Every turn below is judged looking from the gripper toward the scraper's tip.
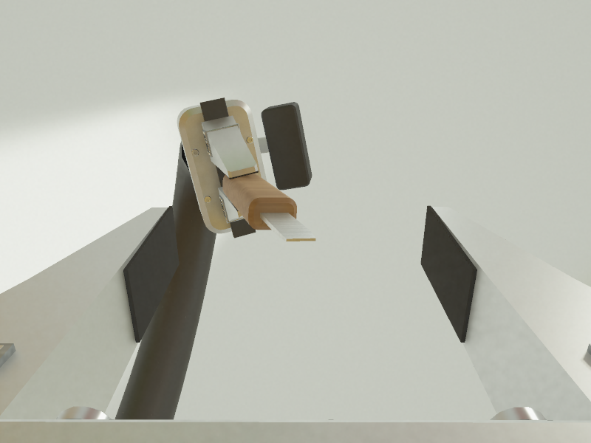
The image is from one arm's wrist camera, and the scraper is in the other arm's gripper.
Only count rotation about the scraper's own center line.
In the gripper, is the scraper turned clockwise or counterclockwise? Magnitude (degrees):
Counterclockwise, 15°
